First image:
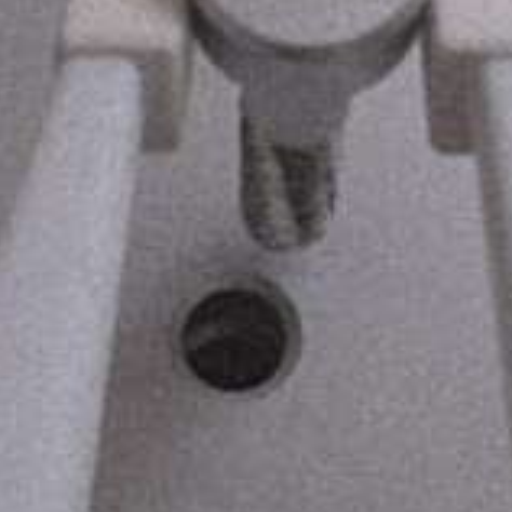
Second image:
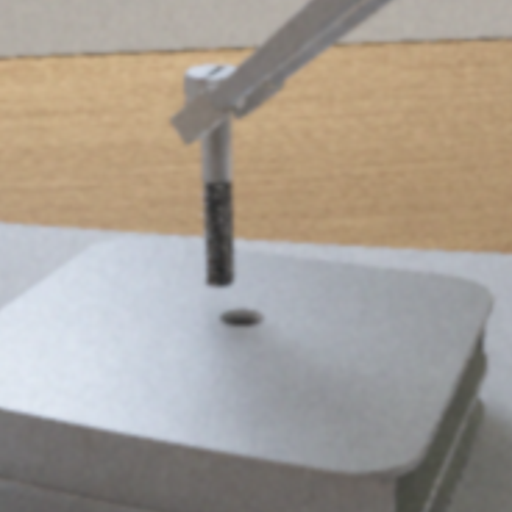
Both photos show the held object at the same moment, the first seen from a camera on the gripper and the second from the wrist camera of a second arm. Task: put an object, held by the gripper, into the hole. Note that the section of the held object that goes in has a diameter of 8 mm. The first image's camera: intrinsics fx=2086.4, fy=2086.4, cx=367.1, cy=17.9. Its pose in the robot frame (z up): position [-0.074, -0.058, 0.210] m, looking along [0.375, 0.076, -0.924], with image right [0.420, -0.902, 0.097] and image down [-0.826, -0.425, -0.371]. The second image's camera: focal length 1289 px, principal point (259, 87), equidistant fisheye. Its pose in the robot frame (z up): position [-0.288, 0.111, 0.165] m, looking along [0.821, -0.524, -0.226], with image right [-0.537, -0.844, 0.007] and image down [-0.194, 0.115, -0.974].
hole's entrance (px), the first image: (235, 336)
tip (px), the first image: (286, 209)
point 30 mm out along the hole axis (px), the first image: (251, 239)
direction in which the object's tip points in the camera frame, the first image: [-0.06, 0.37, 0.93]
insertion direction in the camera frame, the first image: [-0.10, 0.37, 0.92]
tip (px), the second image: (219, 282)
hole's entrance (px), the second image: (242, 317)
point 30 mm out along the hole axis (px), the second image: (242, 205)
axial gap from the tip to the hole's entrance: 6.3 mm
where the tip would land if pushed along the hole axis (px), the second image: (219, 304)
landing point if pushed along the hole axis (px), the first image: (281, 230)
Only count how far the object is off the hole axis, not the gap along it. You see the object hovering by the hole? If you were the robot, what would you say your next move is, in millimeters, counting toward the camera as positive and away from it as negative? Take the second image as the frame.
+8.4 mm
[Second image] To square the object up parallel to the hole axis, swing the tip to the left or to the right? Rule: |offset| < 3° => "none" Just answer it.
none
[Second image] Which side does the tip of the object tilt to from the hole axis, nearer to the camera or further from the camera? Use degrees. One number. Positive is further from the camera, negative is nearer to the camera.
+2
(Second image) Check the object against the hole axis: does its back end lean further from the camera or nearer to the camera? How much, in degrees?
nearer, 2°
